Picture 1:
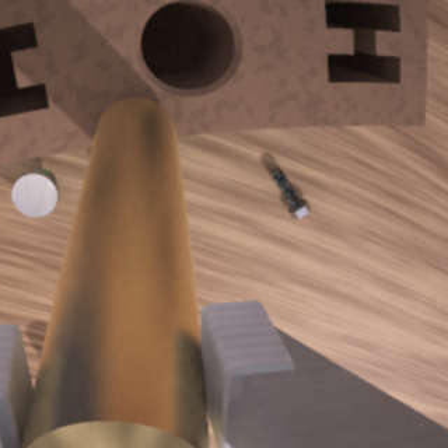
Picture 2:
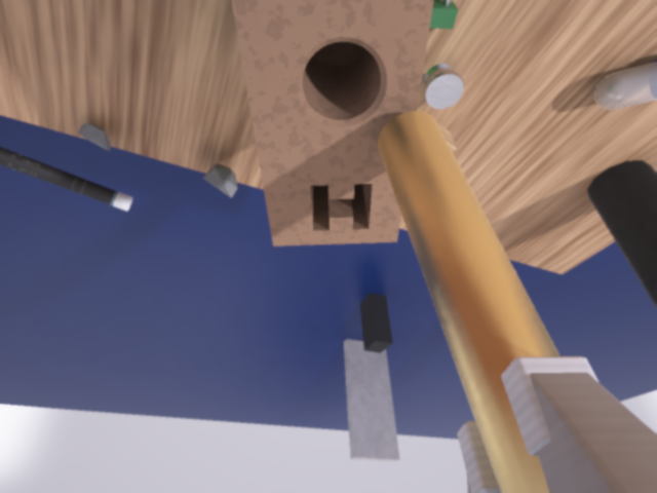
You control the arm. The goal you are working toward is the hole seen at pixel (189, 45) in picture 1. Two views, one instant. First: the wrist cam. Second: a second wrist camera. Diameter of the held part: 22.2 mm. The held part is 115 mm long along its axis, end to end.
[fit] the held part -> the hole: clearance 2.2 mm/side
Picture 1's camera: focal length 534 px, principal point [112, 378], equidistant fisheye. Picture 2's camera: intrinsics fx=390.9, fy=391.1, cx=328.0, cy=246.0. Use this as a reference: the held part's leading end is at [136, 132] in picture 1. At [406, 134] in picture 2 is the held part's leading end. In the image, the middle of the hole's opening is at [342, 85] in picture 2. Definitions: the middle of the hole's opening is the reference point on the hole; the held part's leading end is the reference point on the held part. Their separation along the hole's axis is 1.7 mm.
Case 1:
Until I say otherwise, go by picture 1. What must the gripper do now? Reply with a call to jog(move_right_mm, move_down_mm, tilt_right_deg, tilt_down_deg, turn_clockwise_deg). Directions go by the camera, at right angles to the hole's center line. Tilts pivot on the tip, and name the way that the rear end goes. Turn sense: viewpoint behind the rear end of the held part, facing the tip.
jog(14.4, -25.7, 6, -8, 0)

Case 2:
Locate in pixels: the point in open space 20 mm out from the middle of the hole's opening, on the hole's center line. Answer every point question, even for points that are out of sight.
[205, 48]

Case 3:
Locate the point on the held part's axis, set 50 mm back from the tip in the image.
[131, 213]

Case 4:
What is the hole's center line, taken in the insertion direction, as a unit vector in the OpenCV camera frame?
[-0.05, -0.61, 0.79]

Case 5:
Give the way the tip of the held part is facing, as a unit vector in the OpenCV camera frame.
[0.06, -0.71, 0.70]

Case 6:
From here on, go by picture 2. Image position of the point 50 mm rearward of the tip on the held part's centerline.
[453, 241]

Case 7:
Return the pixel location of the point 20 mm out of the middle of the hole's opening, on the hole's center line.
[345, 114]

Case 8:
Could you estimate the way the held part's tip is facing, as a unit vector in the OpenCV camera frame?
[-0.15, -0.79, 0.60]

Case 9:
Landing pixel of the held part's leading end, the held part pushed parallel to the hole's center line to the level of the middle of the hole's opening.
[405, 132]

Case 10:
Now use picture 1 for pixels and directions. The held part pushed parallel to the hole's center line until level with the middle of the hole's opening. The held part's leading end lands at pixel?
[135, 131]

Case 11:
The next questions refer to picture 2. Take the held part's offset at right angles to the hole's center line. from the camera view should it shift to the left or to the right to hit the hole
to the left

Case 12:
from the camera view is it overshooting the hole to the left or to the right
to the right
